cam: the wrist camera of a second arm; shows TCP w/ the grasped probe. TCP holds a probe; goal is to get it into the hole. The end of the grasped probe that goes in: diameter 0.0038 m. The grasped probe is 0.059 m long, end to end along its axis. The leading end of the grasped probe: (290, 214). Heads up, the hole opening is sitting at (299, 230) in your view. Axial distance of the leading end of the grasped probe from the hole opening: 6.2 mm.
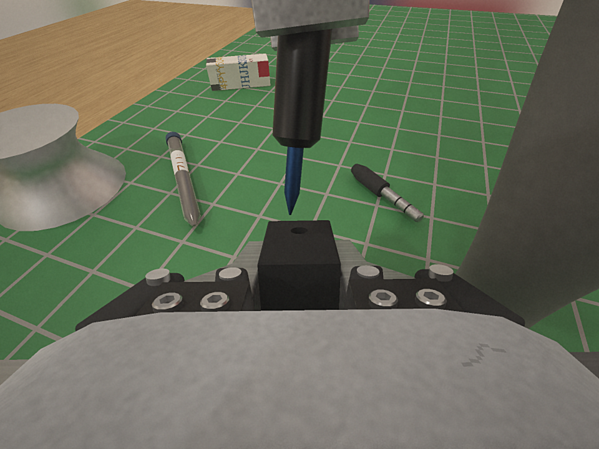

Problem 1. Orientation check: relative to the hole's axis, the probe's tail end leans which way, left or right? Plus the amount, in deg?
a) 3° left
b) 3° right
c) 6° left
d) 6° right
d

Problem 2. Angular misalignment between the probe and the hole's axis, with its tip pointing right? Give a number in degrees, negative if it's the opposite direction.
-6

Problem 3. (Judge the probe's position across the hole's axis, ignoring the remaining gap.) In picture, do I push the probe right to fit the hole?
Yes

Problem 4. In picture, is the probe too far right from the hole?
No

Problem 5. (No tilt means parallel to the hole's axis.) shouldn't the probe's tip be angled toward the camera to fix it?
no

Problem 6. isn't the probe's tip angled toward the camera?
yes

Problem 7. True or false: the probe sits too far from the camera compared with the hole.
False
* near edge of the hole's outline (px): (299, 233)
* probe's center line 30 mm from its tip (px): (300, 83)
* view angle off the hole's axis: 66°
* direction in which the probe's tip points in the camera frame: [-0.09, 0.93, 0.34]
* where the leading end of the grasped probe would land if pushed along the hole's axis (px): (290, 237)
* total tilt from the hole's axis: 6°
